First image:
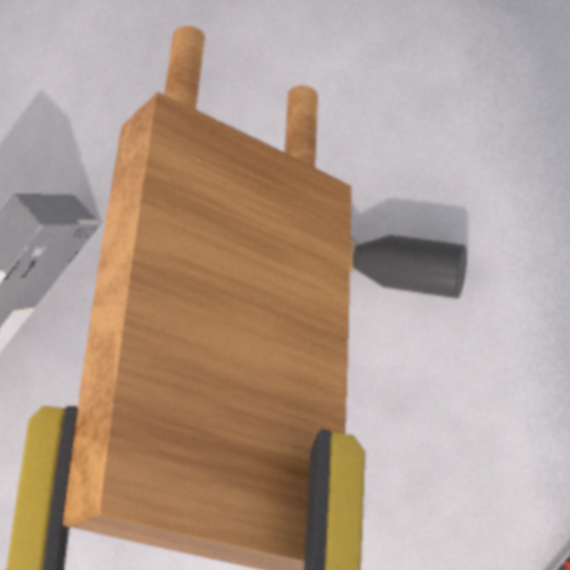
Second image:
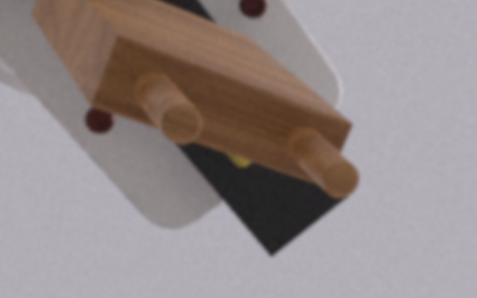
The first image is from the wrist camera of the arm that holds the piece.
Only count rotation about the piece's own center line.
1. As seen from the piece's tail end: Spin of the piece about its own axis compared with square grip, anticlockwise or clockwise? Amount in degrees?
31° clockwise
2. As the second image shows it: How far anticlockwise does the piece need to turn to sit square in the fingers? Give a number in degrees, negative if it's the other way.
-31
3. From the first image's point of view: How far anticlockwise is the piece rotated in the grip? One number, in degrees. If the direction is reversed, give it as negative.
-31
